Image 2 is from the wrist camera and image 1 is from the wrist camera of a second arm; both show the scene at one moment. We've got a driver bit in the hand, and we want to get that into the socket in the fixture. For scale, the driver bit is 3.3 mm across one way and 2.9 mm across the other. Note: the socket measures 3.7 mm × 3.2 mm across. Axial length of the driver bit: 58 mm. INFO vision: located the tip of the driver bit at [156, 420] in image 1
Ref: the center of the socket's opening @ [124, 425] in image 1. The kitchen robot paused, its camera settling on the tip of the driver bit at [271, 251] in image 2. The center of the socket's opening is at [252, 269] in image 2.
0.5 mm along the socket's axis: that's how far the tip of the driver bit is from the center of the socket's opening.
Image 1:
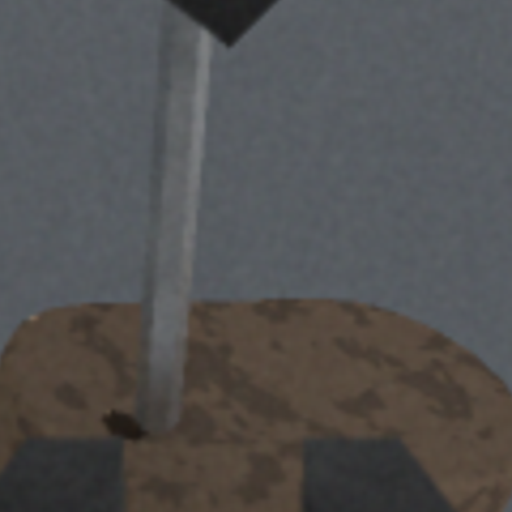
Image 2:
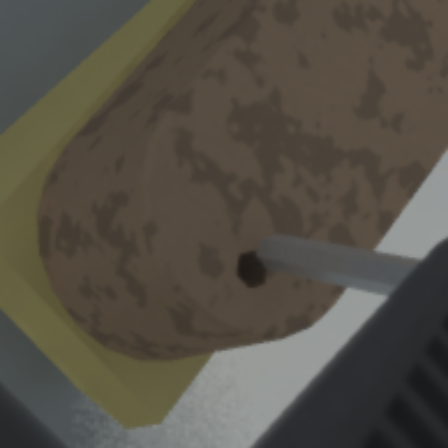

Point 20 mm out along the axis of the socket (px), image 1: [219, 198]
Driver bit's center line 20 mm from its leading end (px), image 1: [172, 206]
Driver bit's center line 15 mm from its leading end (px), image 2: [344, 265]
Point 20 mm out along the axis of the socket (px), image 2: [395, 234]
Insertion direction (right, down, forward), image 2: [-0.68, 0.12, 0.72]
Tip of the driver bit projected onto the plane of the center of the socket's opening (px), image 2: [268, 252]
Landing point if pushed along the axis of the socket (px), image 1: [154, 426]
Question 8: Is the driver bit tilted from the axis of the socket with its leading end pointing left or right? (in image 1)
Right
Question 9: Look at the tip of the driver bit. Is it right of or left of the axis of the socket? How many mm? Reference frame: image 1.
2 mm right
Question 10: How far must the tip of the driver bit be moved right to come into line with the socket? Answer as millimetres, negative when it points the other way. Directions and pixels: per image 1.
-2
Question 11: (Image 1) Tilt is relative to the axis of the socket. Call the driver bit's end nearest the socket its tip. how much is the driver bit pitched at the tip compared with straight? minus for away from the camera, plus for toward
-13°
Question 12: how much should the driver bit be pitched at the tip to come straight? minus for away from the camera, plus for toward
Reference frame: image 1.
+13°
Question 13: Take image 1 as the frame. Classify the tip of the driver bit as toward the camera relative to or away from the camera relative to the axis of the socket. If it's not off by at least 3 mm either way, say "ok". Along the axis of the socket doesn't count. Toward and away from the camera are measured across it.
ok
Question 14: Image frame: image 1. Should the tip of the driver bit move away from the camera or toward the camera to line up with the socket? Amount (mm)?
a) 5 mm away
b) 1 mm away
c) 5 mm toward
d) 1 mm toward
d
